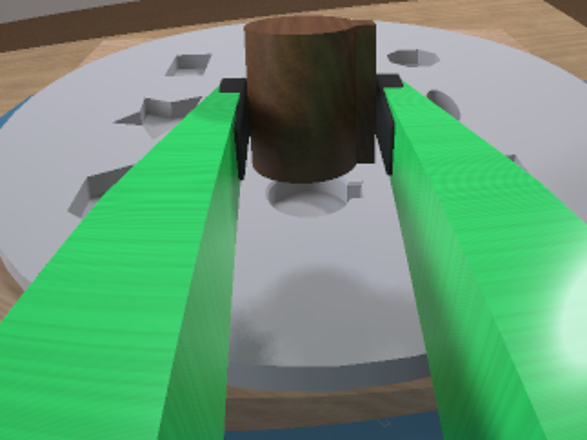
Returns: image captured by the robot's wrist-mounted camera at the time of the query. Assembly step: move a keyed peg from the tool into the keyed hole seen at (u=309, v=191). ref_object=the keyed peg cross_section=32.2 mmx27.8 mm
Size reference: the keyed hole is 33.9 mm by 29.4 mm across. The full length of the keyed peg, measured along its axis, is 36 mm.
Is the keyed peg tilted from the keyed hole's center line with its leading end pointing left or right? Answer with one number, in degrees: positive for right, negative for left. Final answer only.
0.2
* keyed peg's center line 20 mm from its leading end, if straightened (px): (302, 90)
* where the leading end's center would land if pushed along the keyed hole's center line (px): (307, 261)
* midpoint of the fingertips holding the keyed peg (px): (310, 99)
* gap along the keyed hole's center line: 35.0 mm

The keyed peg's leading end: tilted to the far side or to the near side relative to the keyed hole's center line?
near side

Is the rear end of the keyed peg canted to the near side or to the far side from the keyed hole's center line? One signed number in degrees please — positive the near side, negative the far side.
-6.2
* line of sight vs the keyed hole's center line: 56.8 degrees
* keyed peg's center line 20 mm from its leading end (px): (302, 88)
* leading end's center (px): (304, 160)
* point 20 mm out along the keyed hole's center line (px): (307, 142)

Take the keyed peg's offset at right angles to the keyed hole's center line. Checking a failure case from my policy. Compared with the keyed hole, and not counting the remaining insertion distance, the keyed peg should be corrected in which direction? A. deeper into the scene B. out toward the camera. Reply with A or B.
A

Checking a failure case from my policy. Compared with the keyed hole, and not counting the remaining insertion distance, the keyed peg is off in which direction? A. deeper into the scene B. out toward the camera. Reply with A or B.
B
